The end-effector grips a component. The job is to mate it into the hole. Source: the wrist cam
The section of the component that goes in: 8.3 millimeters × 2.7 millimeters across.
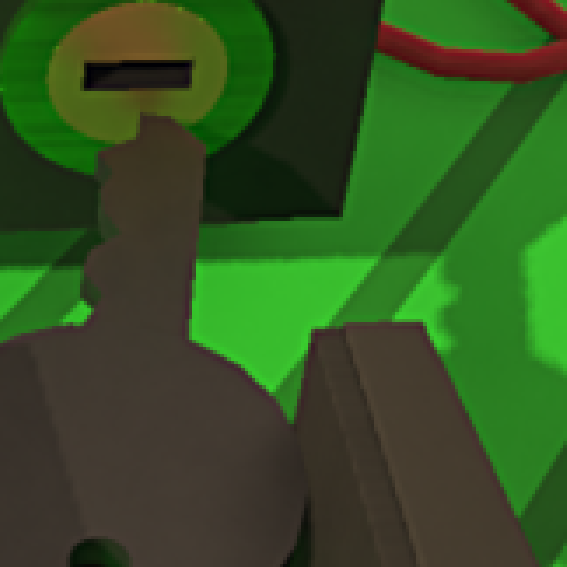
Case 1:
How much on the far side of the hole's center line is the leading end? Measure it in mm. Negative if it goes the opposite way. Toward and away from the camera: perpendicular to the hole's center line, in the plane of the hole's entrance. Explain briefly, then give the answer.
Leading end at x=154, y=127, hole at x=138, y=74
Gap along the axis ≈ 2.1 mm
Pushed straight in, it lands at x=150, y=110
Its miss has a component of 37.5 px away from the camera
Scale that way ≈ 9.54 px/mm
Offset = 37.5 / 9.54 = 3.9 mm
Final answer: 3.9

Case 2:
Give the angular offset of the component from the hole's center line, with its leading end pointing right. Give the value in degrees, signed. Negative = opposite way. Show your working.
Leading end at x=154, y=127
30 mm back along its center line: x=119, y=414
If it were straight, that would be at x=212, y=419
The difference has a component of 90.0 px left
At about 14.71 px/mm, that's 90.0 / 14.71 = 6.1 mm
Its tail end leans asin(6.1 / 30) = 12° that way, so its leading end points right
Final answer: 12

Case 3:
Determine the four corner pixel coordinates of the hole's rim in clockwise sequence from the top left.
x=84, y=60, x=194, y=58, x=191, y=88, x=82, y=91

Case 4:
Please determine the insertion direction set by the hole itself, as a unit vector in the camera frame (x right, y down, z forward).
[0.00, -0.71, 0.71]
